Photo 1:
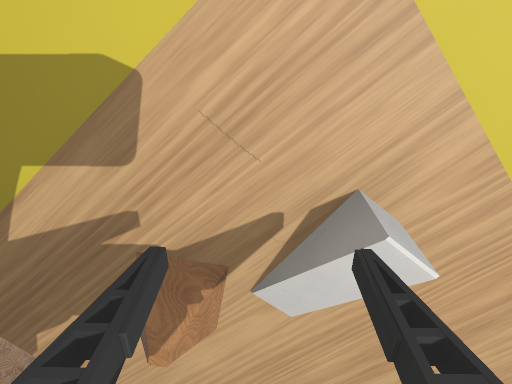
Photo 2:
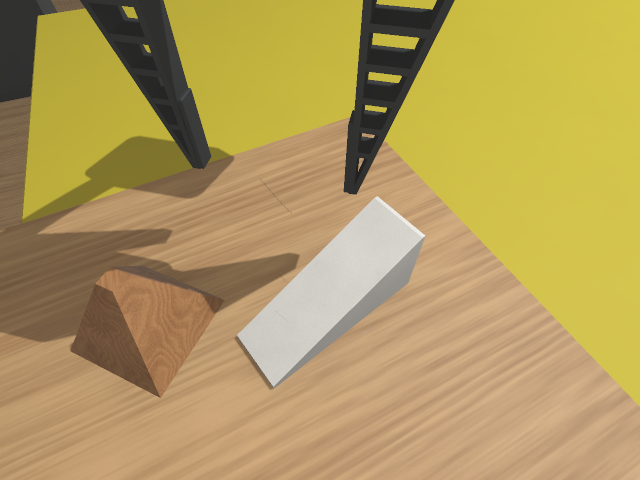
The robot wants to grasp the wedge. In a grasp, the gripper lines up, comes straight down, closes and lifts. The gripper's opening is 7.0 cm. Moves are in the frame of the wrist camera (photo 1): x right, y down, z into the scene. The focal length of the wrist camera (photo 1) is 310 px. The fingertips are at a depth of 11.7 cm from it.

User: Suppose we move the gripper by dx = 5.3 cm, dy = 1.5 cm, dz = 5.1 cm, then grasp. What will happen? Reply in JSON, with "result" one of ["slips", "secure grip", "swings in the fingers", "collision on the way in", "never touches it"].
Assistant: {"result": "collision on the way in"}

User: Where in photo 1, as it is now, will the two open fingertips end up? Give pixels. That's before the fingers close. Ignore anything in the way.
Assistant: [292, 264] and [422, 265]
